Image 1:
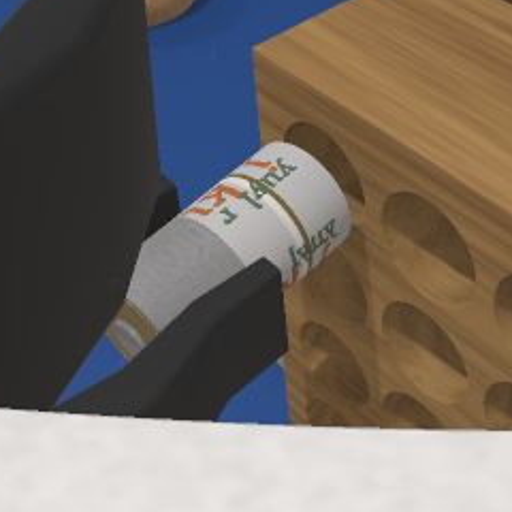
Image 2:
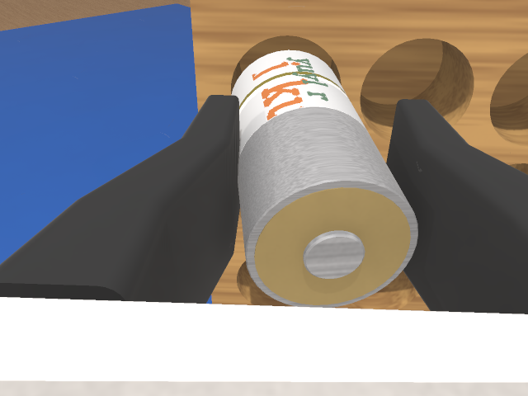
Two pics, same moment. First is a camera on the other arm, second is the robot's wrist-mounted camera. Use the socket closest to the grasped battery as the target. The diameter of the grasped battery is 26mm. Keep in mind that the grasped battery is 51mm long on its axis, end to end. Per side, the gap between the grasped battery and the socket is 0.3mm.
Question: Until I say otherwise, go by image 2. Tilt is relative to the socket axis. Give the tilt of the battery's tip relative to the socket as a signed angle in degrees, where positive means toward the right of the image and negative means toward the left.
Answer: -8°

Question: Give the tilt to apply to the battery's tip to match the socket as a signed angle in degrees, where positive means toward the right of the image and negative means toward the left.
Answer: +8°

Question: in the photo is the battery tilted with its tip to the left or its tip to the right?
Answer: left

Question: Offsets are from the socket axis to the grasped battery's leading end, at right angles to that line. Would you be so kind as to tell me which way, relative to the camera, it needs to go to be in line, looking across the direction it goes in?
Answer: Toward the camera

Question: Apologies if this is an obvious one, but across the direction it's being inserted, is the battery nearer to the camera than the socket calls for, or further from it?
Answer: further

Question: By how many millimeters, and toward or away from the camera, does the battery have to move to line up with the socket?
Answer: 1.1 mm toward the camera.

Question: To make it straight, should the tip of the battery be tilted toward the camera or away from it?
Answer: The tip should be tilted 3° away from the camera.

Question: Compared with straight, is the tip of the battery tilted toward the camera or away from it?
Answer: The tip is tilted 3° toward the camera.
